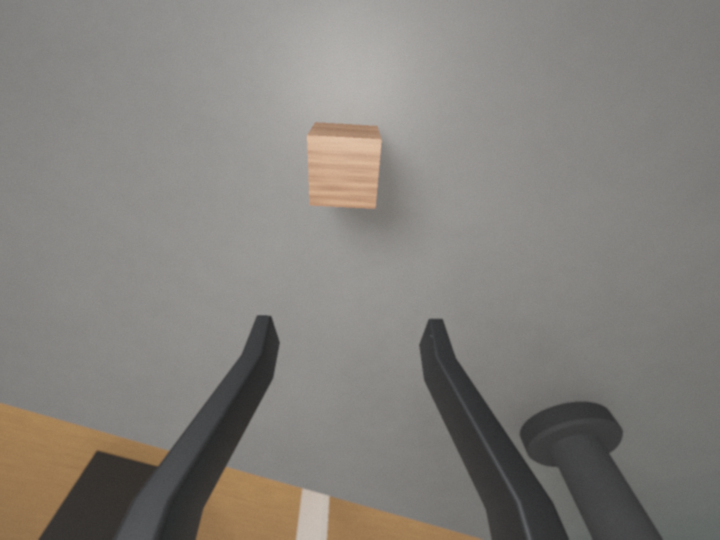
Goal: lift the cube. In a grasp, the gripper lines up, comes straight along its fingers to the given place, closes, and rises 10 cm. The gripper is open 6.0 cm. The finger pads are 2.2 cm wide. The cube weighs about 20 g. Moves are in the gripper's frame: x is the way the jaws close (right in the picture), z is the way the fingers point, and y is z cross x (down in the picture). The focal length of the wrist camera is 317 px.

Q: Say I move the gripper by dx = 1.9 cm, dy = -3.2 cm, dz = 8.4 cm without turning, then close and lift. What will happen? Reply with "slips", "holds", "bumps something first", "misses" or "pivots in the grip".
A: bumps something first
